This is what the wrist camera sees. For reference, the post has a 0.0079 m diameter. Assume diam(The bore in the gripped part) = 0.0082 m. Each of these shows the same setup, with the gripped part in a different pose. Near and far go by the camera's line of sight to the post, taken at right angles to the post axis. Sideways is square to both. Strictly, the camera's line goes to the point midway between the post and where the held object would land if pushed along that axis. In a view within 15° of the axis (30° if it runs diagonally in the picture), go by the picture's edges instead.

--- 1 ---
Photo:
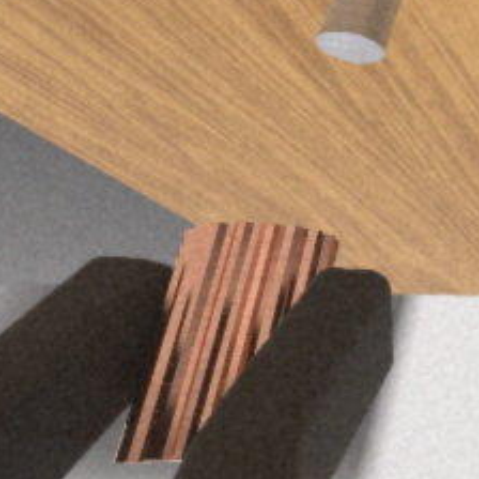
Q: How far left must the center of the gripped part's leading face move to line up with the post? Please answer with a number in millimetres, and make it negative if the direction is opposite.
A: -2
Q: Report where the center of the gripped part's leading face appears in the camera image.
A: [265, 238]
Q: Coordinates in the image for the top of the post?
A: [350, 47]

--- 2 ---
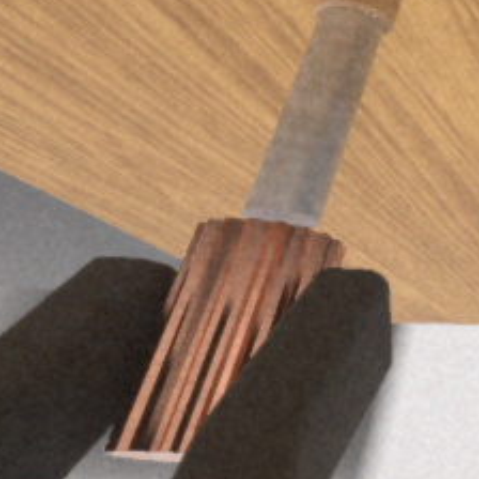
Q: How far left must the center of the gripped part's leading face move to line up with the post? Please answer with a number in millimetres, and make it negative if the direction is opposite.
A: 0
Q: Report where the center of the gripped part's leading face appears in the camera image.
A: [273, 239]
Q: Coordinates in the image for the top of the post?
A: [280, 219]

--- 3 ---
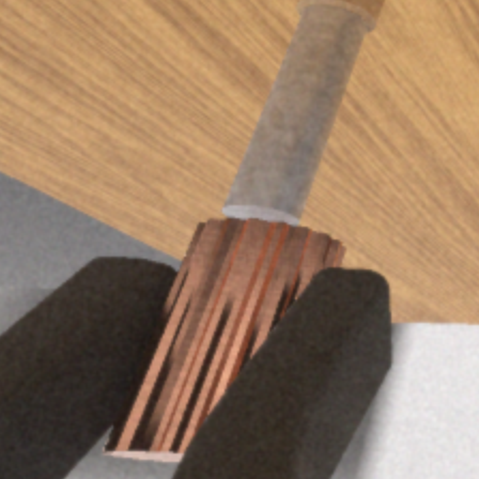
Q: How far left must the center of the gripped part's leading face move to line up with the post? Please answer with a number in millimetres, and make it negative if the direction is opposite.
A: 2
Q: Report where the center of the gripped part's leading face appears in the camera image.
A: [273, 239]
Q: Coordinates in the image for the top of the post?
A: [261, 216]

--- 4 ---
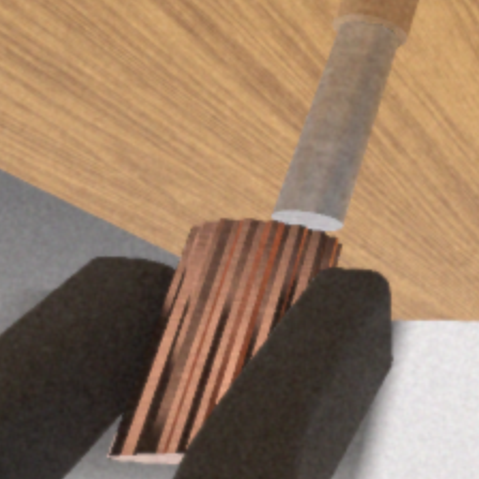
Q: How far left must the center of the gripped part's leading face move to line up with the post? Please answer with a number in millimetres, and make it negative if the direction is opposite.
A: -3
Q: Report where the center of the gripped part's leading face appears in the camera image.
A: [268, 238]
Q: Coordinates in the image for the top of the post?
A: [307, 221]

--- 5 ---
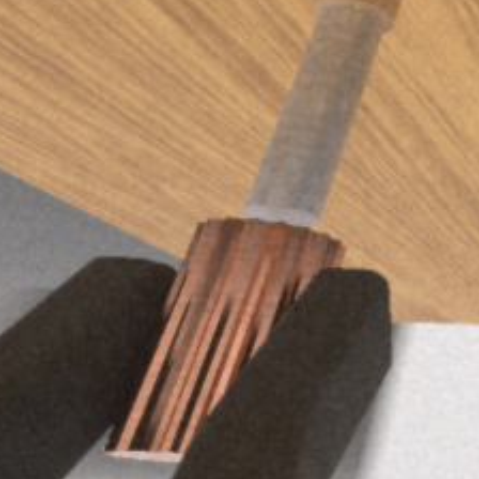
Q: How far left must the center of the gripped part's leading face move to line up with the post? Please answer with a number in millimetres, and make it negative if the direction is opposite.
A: 0
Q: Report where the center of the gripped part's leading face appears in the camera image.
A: [273, 239]
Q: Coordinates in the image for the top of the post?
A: [281, 216]

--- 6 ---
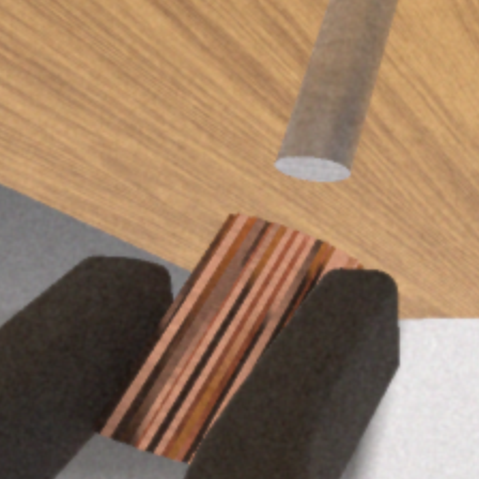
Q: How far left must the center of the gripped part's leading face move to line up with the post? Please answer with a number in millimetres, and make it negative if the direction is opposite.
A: 1
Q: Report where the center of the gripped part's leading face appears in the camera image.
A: [297, 241]
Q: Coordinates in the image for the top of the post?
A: [313, 169]

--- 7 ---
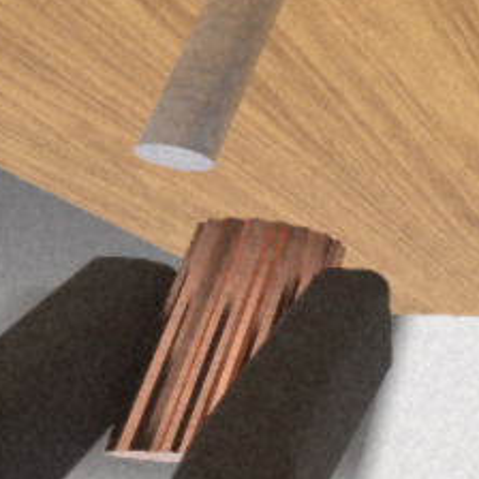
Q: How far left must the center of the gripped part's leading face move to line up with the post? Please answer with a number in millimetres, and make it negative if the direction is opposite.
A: 12
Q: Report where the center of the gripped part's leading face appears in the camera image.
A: [273, 239]
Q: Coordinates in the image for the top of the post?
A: [174, 158]

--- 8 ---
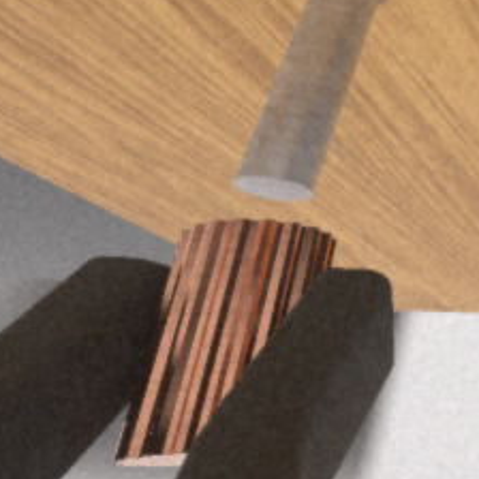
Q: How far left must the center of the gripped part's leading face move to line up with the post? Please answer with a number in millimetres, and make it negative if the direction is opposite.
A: 1
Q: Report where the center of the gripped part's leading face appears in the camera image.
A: [261, 238]
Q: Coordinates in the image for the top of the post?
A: [273, 189]
